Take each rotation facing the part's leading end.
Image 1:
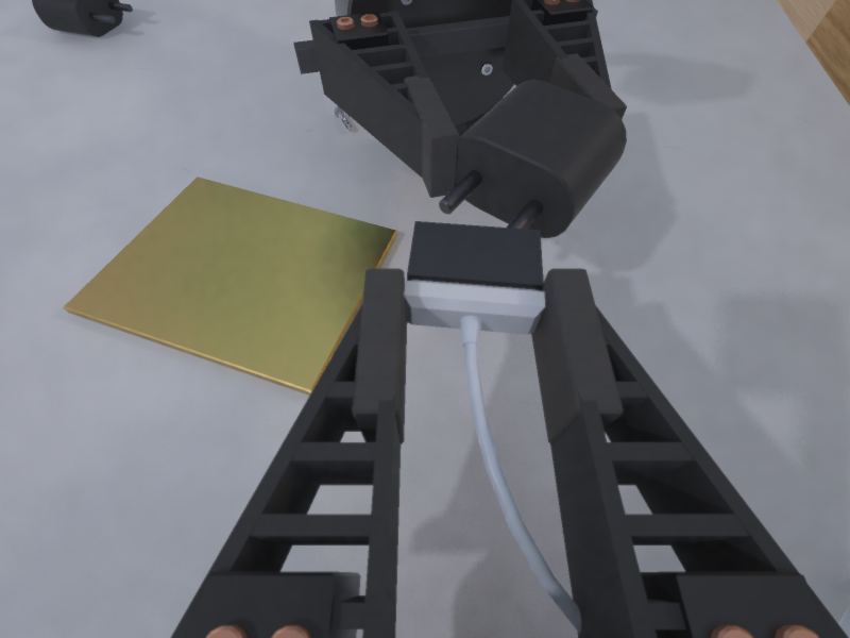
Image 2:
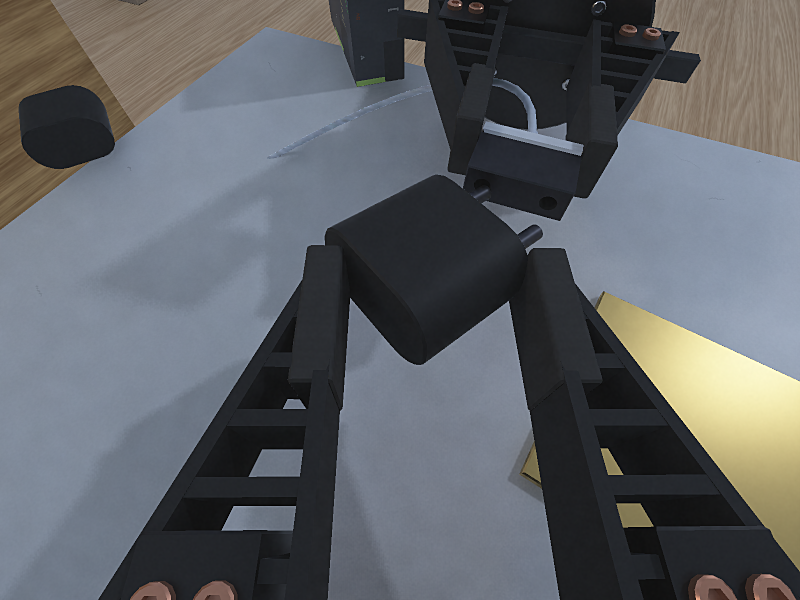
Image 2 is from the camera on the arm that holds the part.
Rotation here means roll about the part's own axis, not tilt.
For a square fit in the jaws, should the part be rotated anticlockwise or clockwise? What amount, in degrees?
1.8 degrees clockwise
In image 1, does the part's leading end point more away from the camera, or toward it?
toward
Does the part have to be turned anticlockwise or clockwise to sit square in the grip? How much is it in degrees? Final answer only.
1.8 degrees clockwise
